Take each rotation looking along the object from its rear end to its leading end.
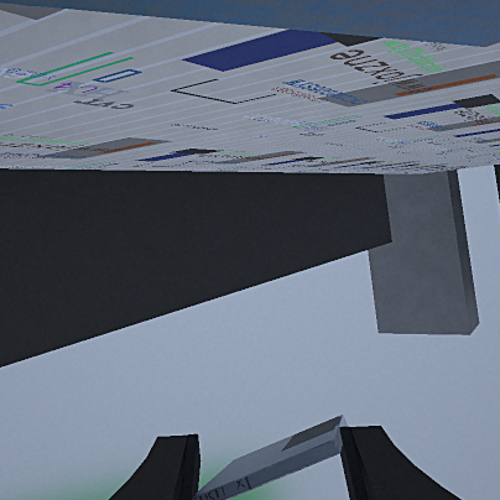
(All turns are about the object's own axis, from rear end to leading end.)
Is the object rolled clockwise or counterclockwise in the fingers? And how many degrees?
counterclockwise, 19°
